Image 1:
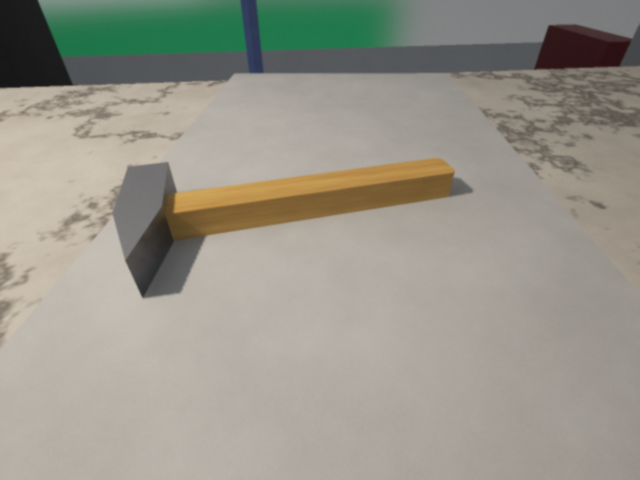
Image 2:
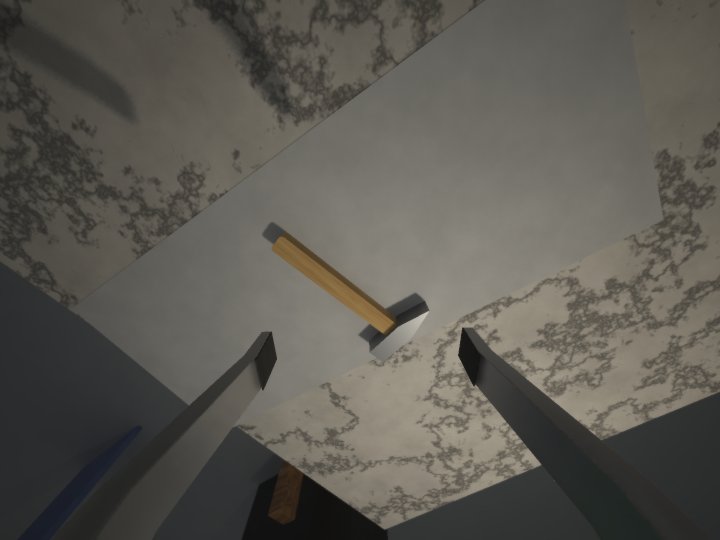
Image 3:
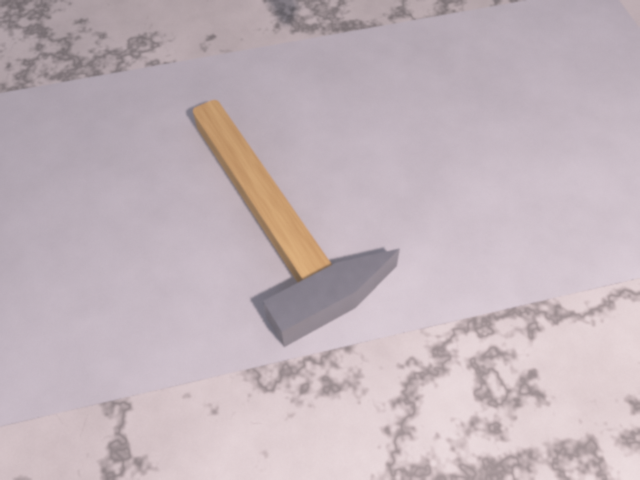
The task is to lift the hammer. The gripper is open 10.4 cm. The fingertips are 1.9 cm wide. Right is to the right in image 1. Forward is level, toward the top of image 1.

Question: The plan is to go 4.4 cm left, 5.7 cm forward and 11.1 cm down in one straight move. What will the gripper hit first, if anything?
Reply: Nothing
